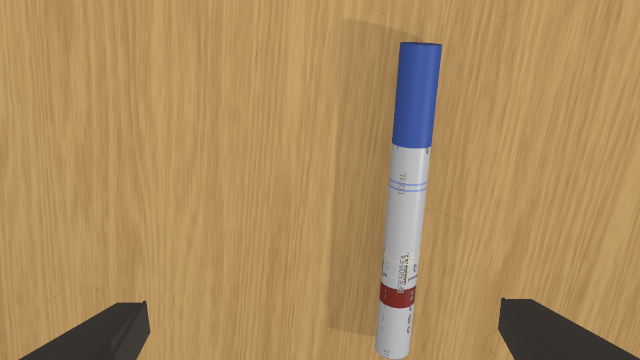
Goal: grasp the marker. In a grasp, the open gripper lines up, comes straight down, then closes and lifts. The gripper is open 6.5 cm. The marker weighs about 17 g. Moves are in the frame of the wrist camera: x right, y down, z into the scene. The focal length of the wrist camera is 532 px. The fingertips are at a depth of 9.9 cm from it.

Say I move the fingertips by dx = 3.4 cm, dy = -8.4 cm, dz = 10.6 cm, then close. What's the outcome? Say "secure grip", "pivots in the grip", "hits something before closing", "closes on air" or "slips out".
closes on air

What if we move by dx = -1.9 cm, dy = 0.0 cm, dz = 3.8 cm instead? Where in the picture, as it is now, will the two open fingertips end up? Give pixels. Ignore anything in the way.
(122, 278) and (374, 275)

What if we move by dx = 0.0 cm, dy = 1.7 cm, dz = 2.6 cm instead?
(184, 359) and (462, 357)

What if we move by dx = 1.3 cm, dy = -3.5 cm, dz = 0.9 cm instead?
(229, 133) and (551, 130)
